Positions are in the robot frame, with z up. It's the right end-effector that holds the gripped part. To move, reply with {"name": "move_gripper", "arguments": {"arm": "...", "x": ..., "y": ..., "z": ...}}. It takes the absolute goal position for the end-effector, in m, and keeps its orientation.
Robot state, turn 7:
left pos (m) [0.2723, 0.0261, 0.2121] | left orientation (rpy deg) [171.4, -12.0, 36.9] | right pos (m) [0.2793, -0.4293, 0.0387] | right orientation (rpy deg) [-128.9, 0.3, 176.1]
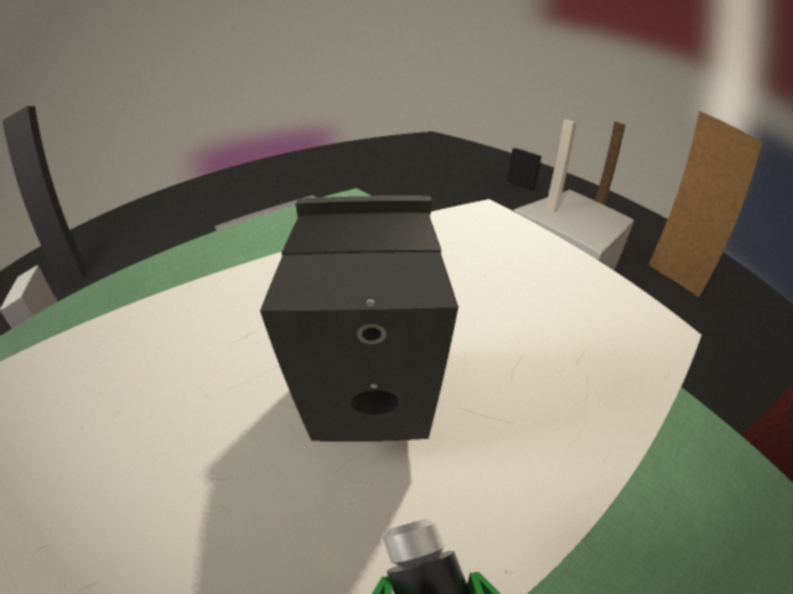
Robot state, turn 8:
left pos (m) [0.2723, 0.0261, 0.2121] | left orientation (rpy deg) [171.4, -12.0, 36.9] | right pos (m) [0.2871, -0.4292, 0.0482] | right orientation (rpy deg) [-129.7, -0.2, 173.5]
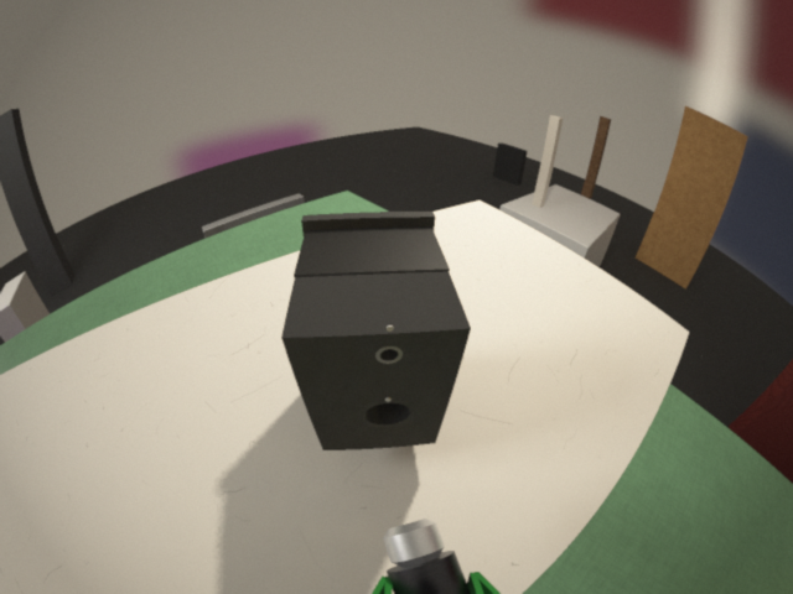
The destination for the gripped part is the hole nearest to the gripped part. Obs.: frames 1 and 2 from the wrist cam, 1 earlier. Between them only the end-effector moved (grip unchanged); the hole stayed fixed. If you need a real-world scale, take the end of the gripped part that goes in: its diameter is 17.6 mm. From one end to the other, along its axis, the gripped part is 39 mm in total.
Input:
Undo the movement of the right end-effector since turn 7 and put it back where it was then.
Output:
{"name": "move_gripper", "arguments": {"arm": "right", "x": 0.2793, "y": -0.4293, "z": 0.0387}}
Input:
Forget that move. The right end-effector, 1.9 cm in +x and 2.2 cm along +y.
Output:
{"name": "move_gripper", "arguments": {"arm": "right", "x": 0.3061, "y": -0.4072, "z": 0.0482}}
